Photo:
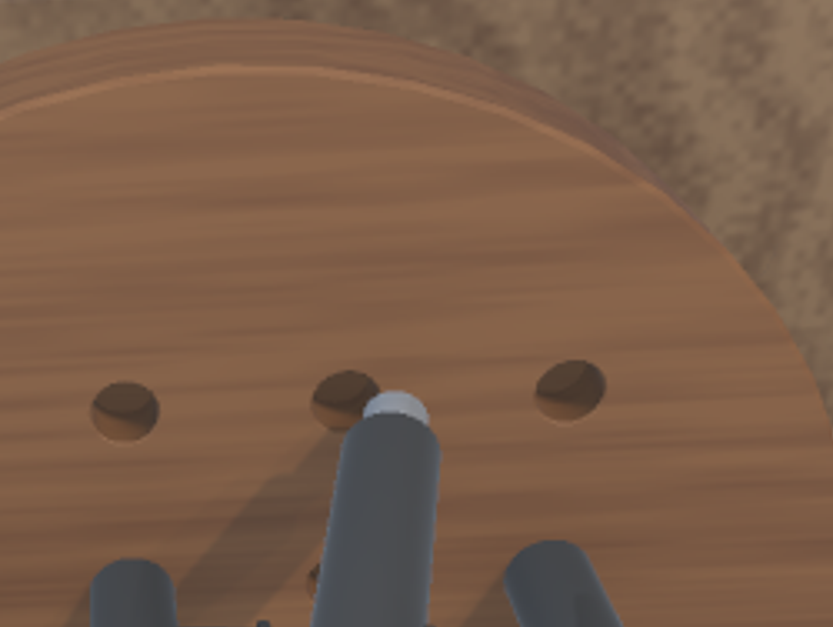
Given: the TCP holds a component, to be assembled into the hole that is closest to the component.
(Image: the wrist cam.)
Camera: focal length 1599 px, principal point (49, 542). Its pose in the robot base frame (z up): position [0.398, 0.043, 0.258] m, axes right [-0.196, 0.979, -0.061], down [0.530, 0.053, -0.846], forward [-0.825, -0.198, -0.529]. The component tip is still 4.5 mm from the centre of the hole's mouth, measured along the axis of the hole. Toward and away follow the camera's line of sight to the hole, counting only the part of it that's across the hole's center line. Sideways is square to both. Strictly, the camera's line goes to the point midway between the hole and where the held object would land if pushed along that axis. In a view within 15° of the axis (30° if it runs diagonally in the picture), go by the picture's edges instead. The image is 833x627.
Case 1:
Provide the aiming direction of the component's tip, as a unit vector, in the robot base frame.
[-1.00, 0.04, 0.05]
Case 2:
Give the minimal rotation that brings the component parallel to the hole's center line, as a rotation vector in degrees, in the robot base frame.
[1, -3, 13]
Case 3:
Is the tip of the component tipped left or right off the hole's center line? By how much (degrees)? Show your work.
Tip at (395, 417)
20 mm back along its center line: (379, 541)
If it were straight, that would be at (436, 531)
The difference has a component of 57.4 px left
At about 12.49 px/mm, that's 57.4 / 12.49 = 4.6 mm
Its back end leans asin(4.6 / 20) = 13° that way, so its tip points right
Answer: 13° right
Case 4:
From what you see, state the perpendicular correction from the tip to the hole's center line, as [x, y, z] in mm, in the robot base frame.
[0.7, -3.8, -0.6]
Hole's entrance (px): (346, 403)
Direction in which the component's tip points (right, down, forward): [0.24, -0.57, 0.79]
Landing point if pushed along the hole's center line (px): (387, 395)
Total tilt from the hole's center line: 13°
